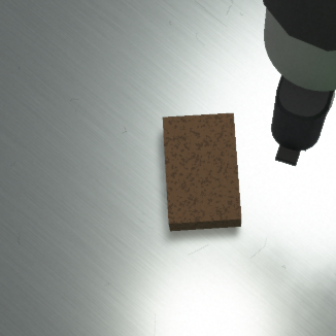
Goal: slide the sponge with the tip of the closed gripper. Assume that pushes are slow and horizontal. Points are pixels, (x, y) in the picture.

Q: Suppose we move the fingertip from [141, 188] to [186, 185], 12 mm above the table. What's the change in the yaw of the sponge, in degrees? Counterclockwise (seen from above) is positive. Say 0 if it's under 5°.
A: 13
